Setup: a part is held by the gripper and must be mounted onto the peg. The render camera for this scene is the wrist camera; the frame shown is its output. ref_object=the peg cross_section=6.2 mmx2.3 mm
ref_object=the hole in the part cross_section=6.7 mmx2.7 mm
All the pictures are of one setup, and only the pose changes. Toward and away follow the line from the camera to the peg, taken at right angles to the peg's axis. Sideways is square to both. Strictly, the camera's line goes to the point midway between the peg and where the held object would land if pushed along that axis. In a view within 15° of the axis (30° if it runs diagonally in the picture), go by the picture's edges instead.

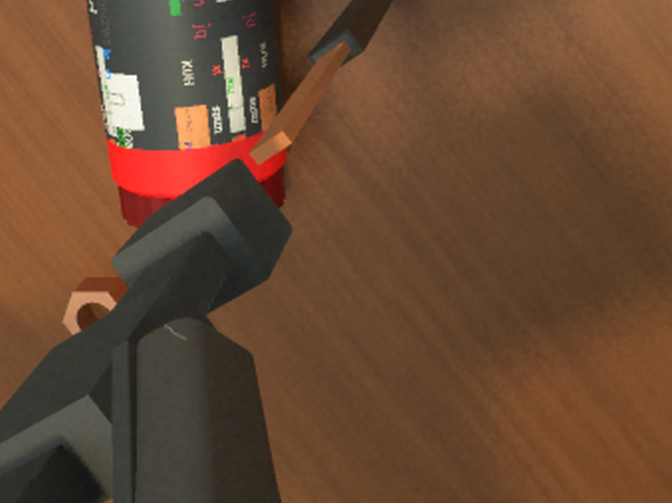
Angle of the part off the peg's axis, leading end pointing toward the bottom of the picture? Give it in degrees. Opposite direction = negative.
0
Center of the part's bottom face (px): (218, 223)

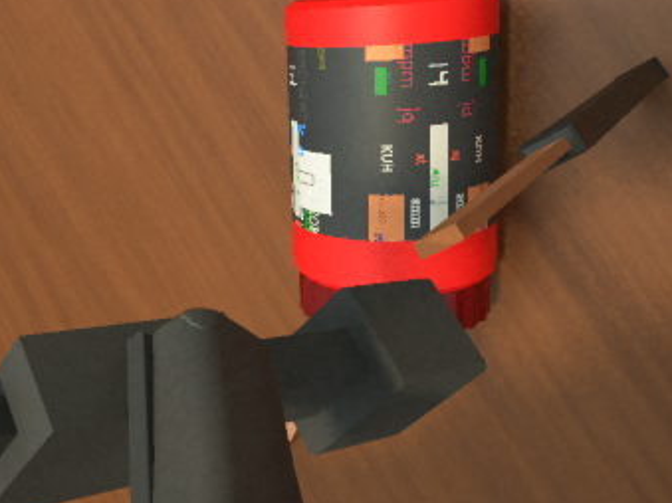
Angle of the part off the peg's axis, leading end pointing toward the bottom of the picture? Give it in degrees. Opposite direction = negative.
8
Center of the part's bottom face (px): (411, 357)

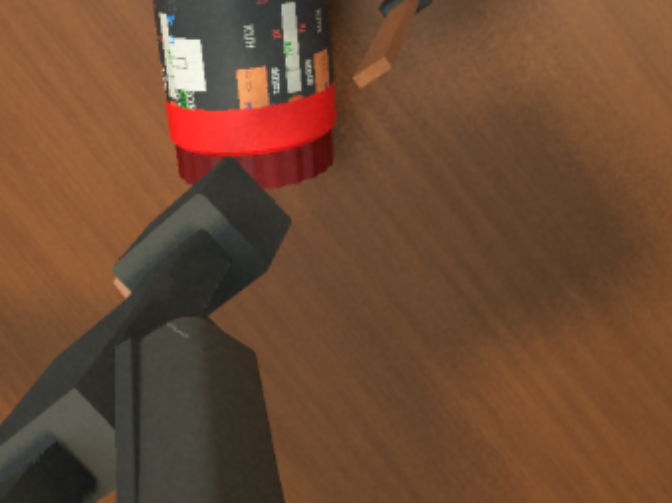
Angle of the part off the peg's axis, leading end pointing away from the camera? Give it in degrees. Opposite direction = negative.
0
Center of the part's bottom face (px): (218, 223)

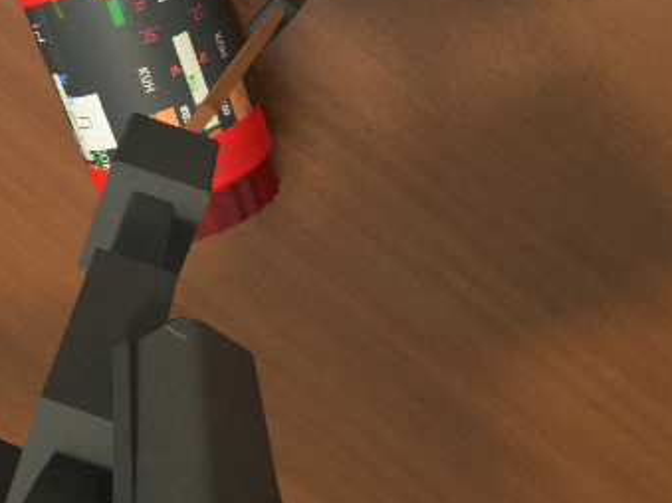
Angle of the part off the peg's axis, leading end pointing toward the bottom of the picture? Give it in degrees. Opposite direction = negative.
-5
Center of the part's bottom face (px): (158, 177)

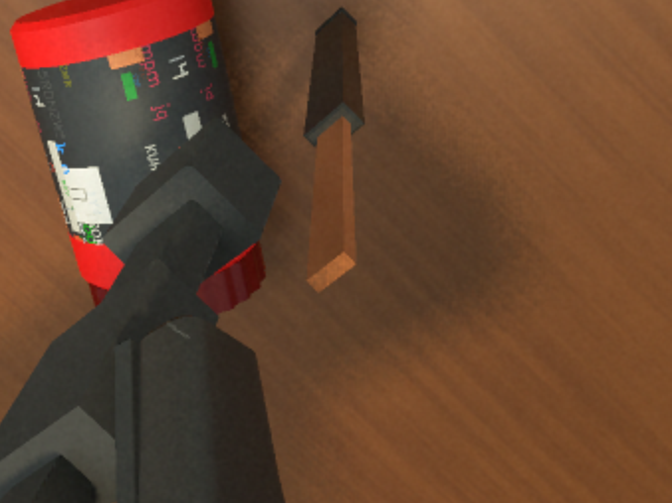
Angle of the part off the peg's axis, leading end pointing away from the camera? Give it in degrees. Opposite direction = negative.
-9
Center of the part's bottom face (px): (206, 184)

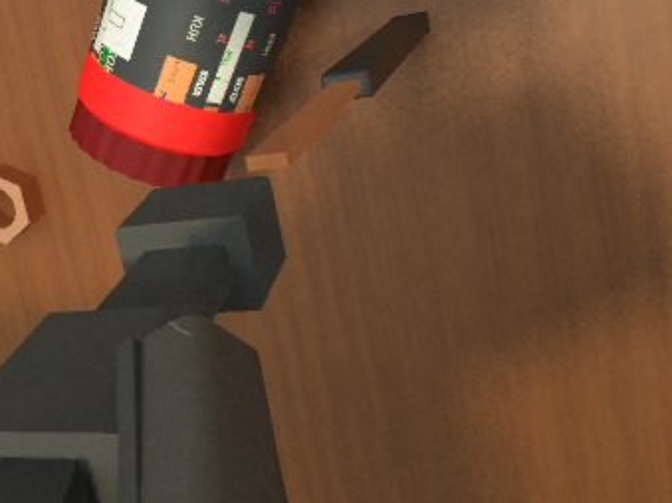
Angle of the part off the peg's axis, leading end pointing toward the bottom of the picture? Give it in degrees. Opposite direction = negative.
-4
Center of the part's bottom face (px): (218, 223)

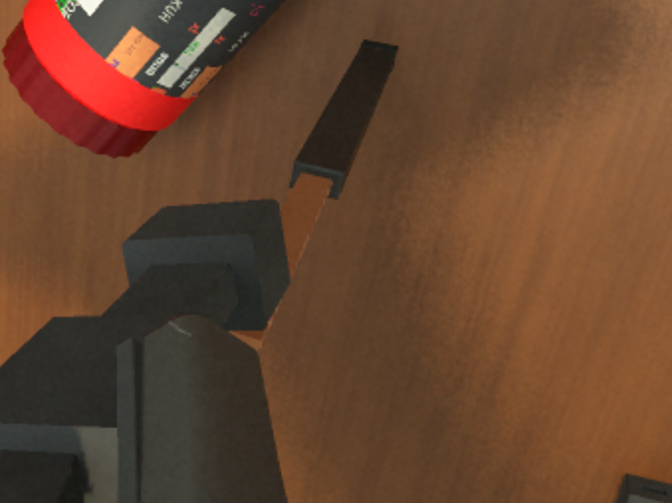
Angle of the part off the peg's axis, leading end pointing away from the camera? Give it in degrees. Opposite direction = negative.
4
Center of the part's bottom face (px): (224, 245)

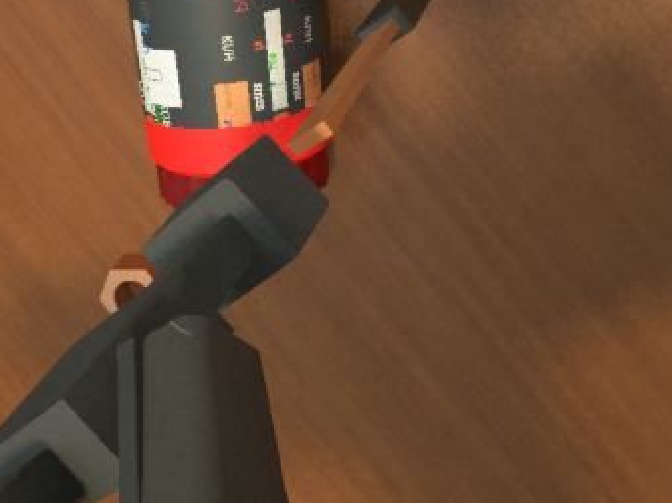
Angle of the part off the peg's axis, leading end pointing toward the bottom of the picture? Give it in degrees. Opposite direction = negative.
-3
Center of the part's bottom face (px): (254, 202)
